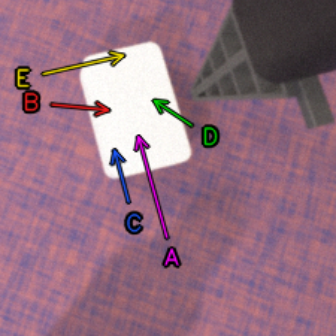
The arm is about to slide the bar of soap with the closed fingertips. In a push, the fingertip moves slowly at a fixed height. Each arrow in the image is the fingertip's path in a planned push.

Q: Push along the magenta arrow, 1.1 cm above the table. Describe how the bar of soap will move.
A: It slides along with almost no turn.

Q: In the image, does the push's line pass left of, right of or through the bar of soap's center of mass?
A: Through it

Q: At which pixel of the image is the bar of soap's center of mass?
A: (132, 111)
